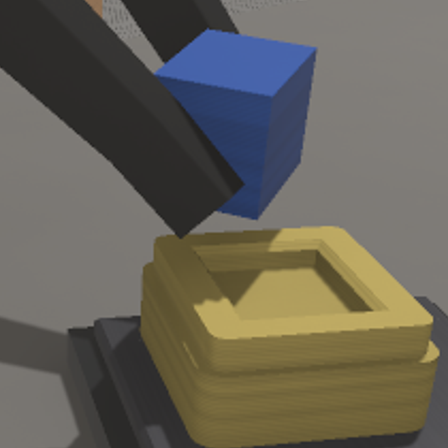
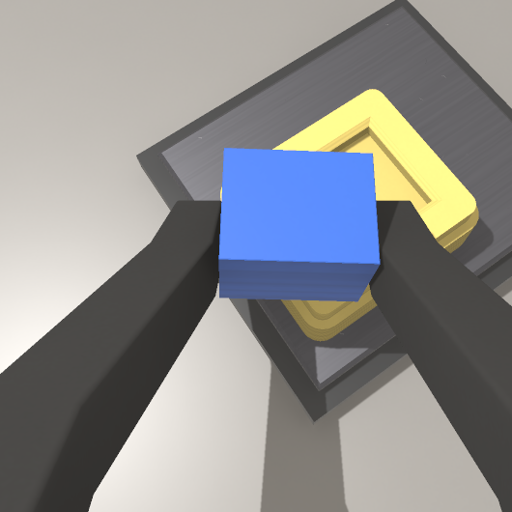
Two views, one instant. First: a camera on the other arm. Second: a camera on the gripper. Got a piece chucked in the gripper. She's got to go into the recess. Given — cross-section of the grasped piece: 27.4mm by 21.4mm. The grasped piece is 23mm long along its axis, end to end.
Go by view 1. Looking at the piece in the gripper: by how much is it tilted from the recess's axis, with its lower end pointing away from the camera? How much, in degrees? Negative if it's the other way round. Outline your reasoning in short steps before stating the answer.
If it were straight, the piece would be seen about 71° from end-on
It's seen about 66° from end-on
Its top leans 71 - 66 = 5° towards the camera, so its lower end points away from the camera
Answer: 5
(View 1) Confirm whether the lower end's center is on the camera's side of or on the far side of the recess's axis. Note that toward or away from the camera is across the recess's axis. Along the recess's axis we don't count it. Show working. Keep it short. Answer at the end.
View 1: lower end at [225, 179], recess at [284, 276]
View 2: lower end at [288, 248], recess at [349, 193]
Let g be the gap along the axis, d the offset away from view 1's camera, and s the offset to the right in view 1
s ≈ -12.5 mm
In view 1 it looks 17.1 mm out along the axis: 0.92 g + 0.39 d + 0.01 s = 17.1
In view 2 it looks -10.0 mm across the axis (right is positive): -0.89 d - 0.46 s = -10.0
Solving: g = 11.2 mm, d = 17.7 mm
Answer: Far side
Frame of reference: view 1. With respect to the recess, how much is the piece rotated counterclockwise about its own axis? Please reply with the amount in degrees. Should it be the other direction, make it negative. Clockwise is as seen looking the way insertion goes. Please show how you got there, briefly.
Across its lower end, its midline runs from [172, 168] to [279, 190]
Matched to the recess, that would run from [170, 182] to [279, 176]
So it's rolled about 35° clockwise
Answer: -35
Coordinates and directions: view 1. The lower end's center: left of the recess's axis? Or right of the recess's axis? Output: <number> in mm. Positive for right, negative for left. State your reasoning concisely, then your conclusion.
Lower end at [225, 179], recess at [284, 276]
Gap along the axis ≈ 11.1 mm
Pushed straight in, it lands at [220, 235]
Its miss has a component of 67.0 px left
Scale that way ≈ 5.37 px/mm
Offset = 67.0 / 5.37 = 12.5 mm
Answer: -12.5
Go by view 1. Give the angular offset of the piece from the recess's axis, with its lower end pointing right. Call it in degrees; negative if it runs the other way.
-1
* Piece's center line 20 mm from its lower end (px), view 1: [236, 74]
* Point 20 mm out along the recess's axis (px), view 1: [296, 167]
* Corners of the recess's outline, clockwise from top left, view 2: [267, 188], [369, 123], [433, 198], [328, 270]
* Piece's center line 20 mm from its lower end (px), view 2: [298, 209]
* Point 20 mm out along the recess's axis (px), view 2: [357, 156]
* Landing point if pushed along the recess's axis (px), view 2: [289, 264]
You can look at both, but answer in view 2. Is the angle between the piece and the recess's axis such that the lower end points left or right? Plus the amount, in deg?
Left, 5 degrees
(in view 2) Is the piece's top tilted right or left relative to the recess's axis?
Right
